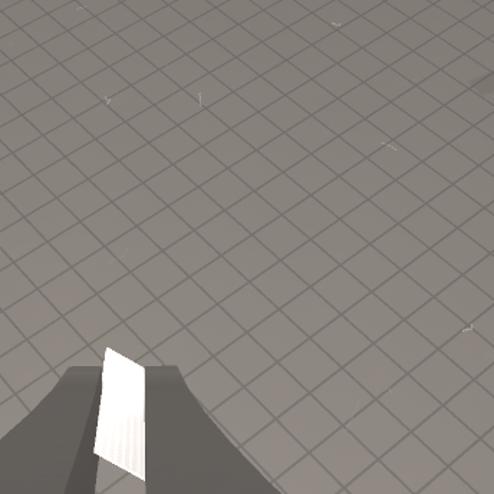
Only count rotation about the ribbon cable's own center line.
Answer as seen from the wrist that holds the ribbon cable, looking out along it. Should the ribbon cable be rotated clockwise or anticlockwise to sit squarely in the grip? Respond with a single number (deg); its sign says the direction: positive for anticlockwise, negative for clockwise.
31
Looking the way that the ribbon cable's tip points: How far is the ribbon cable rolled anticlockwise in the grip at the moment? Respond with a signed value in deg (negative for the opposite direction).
-31
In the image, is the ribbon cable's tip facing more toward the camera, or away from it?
away
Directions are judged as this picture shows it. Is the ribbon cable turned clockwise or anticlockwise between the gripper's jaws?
clockwise
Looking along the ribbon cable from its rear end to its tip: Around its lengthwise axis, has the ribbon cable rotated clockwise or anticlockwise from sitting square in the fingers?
clockwise
